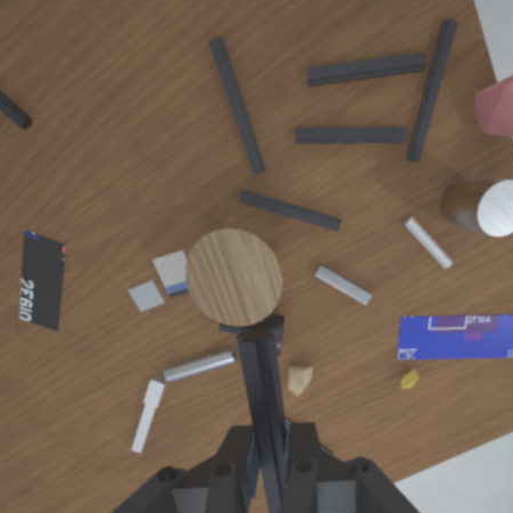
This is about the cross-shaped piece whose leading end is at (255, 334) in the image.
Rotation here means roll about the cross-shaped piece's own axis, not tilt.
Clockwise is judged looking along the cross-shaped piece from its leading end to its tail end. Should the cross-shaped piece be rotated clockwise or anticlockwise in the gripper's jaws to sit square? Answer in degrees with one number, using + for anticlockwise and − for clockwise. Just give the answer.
19
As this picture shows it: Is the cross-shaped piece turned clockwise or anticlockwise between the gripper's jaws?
clockwise
